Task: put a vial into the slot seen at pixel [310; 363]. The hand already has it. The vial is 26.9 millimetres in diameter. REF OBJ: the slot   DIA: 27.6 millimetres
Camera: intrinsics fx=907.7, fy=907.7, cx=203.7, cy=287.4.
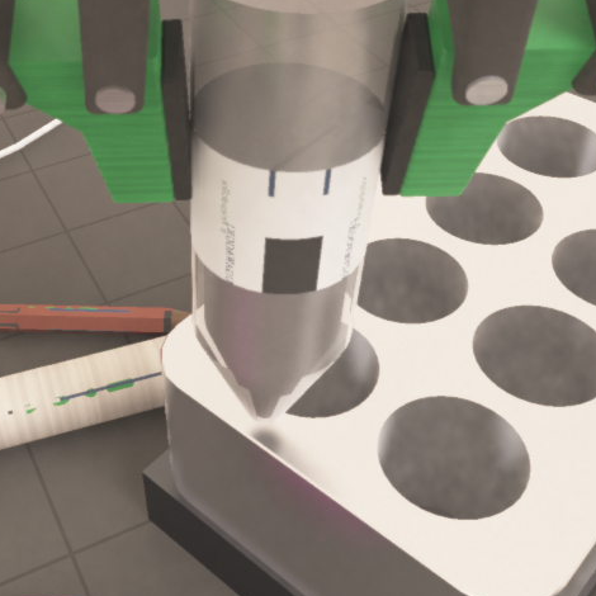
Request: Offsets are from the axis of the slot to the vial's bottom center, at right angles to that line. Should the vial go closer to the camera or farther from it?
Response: Farther

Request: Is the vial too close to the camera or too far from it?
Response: Too close

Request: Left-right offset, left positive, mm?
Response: 8.5 mm

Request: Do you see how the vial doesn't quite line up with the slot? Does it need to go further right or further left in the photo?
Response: It needs to go further right.

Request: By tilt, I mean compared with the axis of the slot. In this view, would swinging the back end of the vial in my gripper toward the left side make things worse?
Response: No

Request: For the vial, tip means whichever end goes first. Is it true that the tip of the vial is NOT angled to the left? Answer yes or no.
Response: no

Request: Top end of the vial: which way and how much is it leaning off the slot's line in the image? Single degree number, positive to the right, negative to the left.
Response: 2°
